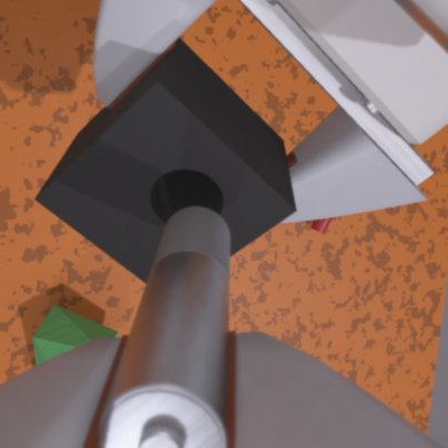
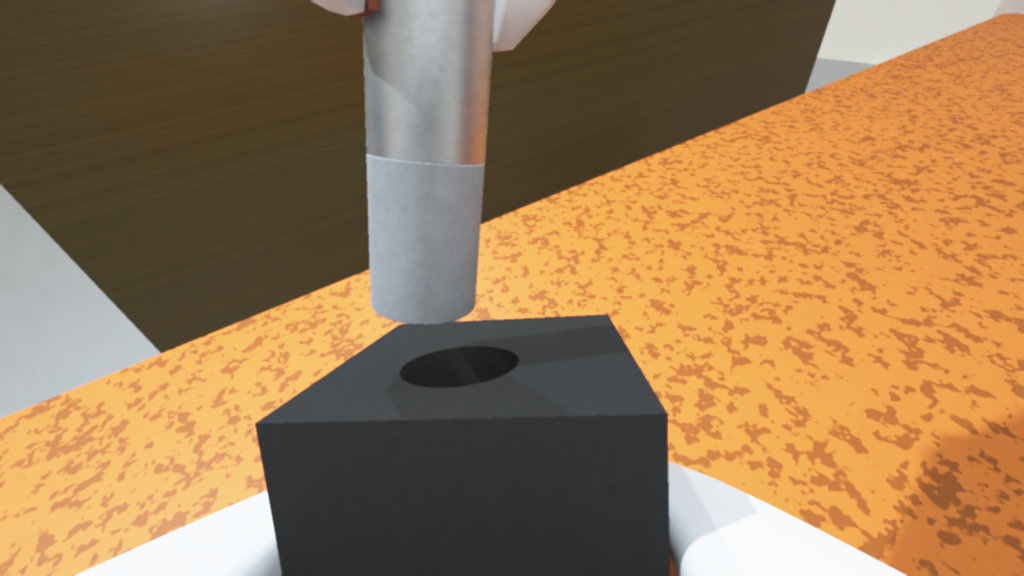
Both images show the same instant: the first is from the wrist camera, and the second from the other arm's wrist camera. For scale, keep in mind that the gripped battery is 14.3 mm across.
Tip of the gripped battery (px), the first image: (197, 237)
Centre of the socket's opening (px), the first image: (186, 200)
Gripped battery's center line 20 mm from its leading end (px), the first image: (188, 289)
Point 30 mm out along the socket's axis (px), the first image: (169, 305)
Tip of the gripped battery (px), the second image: (424, 304)
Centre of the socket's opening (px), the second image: (460, 364)
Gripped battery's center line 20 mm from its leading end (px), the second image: (427, 156)
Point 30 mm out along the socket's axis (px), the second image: (439, 146)
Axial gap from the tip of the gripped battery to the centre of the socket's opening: 9.0 mm
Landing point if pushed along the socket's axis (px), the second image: (430, 365)
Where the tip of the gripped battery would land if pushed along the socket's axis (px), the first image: (200, 211)
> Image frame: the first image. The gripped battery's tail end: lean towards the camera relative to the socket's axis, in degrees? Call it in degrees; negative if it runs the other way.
15
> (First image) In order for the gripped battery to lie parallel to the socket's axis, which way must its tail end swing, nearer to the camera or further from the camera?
Further
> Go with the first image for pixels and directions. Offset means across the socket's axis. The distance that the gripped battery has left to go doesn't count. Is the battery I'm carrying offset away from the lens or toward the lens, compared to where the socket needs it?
It's offset away from the lens.
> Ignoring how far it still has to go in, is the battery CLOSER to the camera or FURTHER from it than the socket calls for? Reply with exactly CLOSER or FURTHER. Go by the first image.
FURTHER
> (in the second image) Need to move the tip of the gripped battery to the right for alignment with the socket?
Yes
